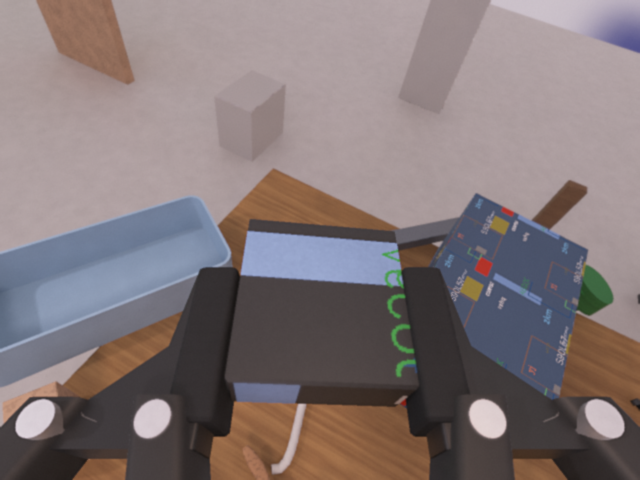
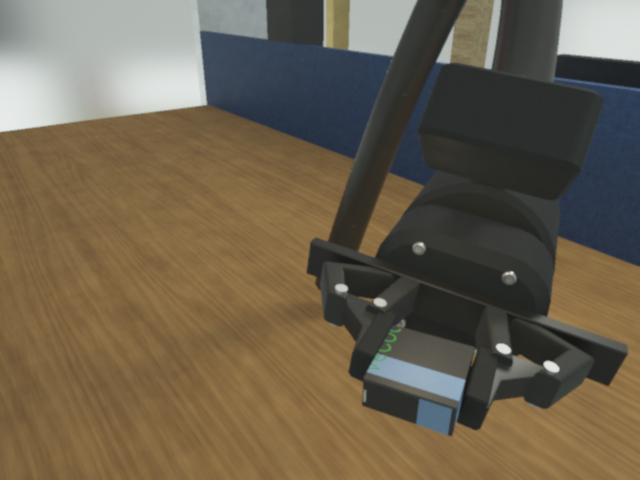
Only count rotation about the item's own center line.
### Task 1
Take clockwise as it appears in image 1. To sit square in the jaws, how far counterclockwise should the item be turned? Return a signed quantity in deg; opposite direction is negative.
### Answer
+8
